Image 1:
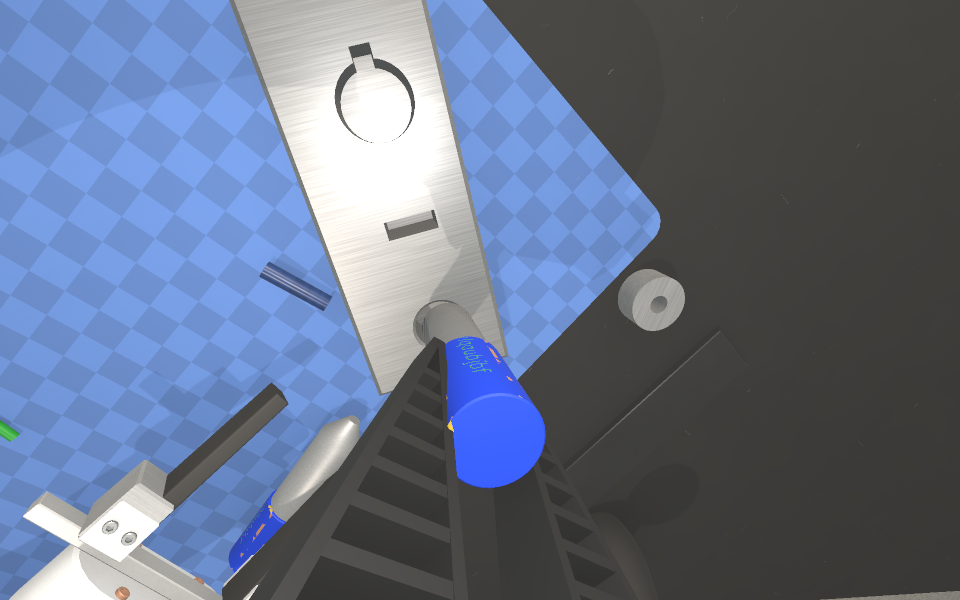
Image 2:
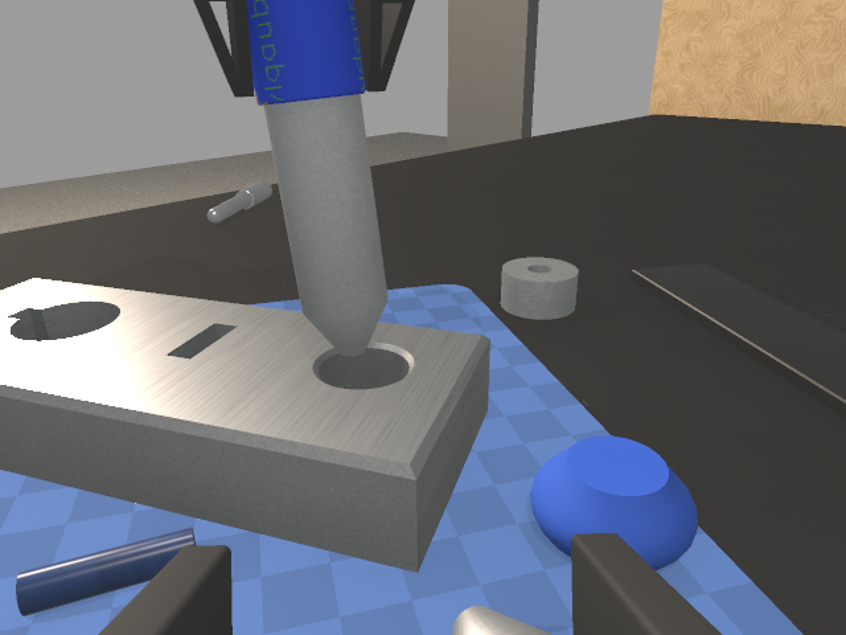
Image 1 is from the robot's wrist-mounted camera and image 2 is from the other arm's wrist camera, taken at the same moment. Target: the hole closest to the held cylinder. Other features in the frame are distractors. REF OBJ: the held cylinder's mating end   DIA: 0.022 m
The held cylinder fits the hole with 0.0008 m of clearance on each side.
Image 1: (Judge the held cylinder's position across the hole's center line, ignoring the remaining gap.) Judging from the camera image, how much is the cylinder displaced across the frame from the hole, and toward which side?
2.3 mm toward the right
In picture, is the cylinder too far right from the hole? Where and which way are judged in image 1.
Yes
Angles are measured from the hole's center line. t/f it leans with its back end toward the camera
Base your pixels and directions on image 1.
true
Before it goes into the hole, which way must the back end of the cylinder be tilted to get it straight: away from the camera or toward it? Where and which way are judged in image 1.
The back end must be tilted 6° away from the camera.
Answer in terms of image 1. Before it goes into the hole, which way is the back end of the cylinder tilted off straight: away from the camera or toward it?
The back end is tilted 6° toward the camera.
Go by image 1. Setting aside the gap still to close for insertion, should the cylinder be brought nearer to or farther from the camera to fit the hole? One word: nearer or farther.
farther
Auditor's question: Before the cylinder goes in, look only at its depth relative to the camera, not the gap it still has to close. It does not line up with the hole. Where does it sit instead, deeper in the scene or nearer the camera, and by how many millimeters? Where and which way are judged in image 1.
Nearer the camera, 3.8 mm
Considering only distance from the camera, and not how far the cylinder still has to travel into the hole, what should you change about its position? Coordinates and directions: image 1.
Move it farther from the camera
